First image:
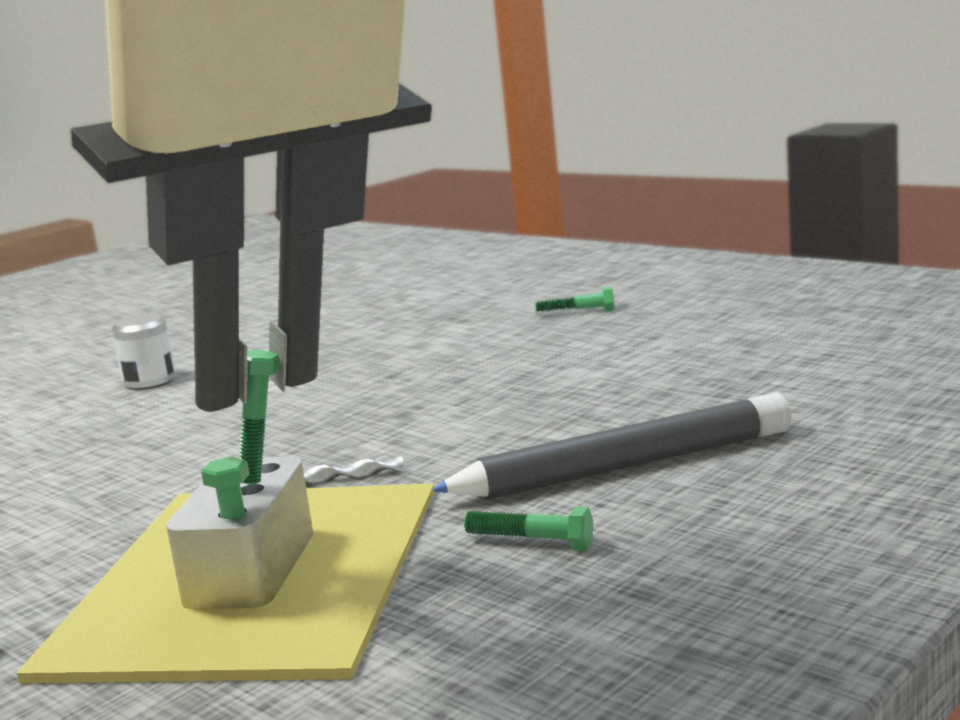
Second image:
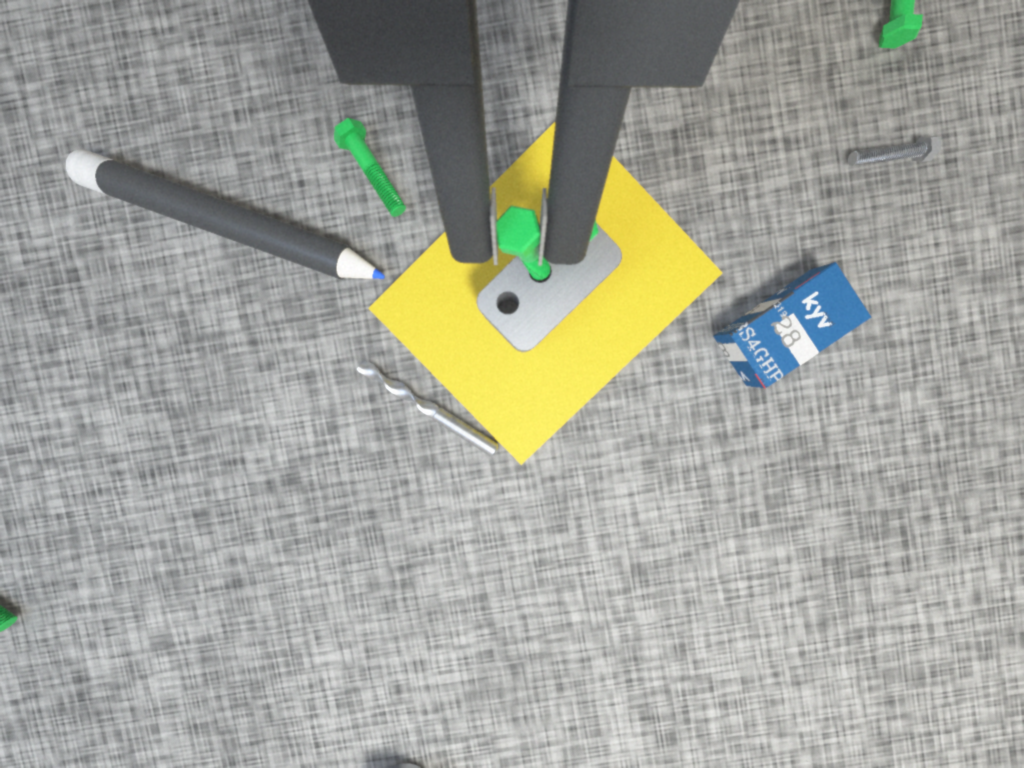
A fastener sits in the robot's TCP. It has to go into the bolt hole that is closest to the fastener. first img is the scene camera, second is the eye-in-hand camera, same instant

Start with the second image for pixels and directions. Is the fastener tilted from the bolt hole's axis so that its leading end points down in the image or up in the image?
Down
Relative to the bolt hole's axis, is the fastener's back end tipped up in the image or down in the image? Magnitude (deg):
Up, 4°
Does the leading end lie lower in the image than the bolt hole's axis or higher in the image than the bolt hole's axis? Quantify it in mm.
Lower, 0.1 mm
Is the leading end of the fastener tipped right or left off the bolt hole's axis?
Right
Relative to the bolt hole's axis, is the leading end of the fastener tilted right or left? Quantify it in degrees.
Right, 13°
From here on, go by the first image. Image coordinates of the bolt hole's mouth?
(250, 489)
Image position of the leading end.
(249, 480)
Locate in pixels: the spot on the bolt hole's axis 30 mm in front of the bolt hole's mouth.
(235, 403)
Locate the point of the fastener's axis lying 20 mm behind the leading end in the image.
(253, 421)
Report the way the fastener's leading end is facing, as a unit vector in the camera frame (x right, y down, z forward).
[-0.11, 0.97, 0.22]
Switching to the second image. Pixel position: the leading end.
(540, 269)
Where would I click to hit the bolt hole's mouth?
(540, 271)
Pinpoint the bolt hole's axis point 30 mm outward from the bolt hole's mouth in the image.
(545, 251)
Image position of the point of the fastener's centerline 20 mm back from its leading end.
(530, 253)
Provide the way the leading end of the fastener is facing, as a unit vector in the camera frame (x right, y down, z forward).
[0.23, 0.02, 0.97]
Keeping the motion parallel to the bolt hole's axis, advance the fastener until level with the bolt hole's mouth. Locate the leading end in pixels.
(539, 271)
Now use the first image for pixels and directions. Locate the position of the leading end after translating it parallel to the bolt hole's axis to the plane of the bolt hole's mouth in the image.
(250, 489)
